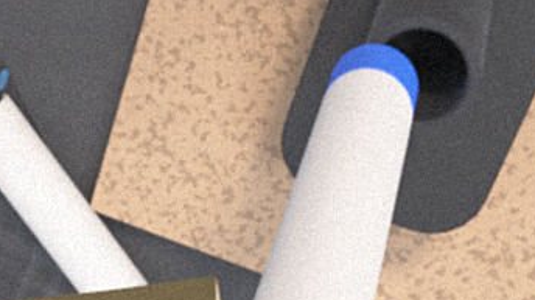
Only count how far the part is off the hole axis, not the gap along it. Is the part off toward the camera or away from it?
away
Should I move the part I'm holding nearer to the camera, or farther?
I should move it nearer.
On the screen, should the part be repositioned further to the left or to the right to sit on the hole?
It should be repositioned further to the right.
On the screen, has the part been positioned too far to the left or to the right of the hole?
It has been positioned too far to the left.
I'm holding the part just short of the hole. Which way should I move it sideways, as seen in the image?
Right.
